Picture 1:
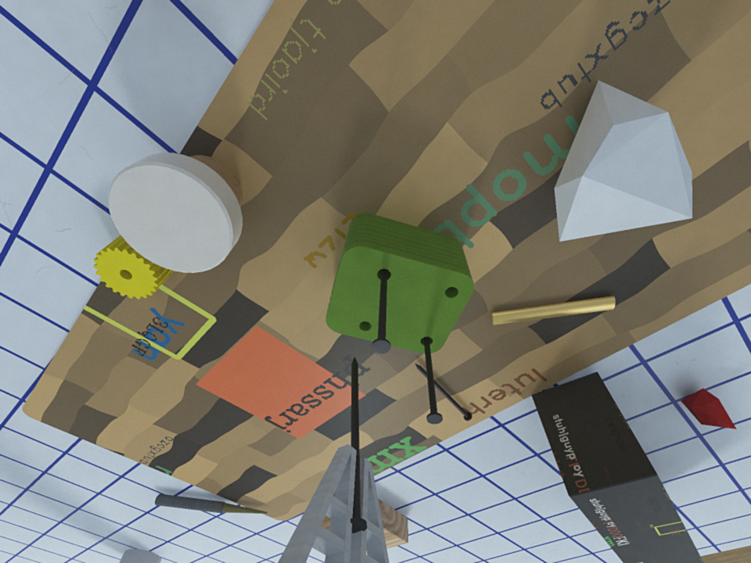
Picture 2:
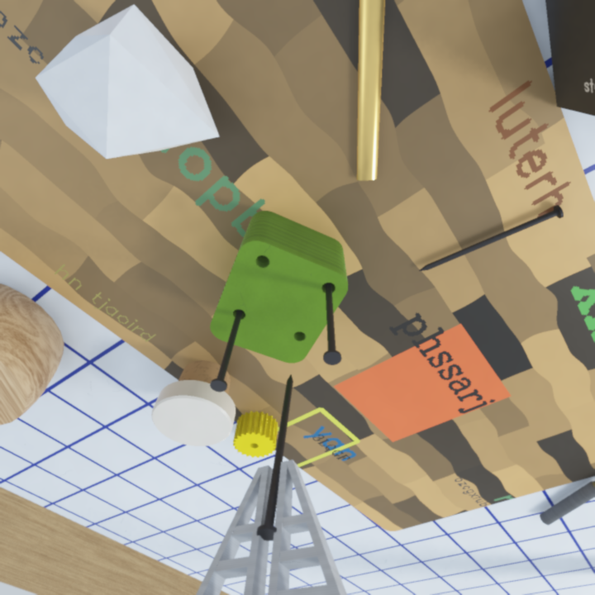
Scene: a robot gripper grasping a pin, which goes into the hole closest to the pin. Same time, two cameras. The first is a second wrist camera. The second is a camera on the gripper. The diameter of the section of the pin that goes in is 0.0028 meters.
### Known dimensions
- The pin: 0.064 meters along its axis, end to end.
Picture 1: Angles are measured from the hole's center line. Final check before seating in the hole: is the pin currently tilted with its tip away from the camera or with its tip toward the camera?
It is tilted with its tip 3.7° away from the camera.
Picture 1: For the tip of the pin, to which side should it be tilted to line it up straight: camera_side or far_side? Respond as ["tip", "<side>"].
["tip", "camera_side"]
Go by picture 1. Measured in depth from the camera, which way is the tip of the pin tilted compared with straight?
Away from the camera
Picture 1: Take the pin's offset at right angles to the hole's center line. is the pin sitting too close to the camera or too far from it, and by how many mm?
too close to the camera, 2.2 mm
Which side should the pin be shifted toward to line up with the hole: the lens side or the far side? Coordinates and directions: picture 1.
the far side
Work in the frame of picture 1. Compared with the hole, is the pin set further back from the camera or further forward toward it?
Further forward
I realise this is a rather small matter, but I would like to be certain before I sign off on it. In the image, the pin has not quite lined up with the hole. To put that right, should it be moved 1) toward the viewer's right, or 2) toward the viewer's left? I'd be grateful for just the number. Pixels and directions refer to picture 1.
1
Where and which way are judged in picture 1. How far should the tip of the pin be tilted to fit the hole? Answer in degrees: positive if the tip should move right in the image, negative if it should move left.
+5.0°
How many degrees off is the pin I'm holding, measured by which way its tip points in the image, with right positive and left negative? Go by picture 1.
-5.0°
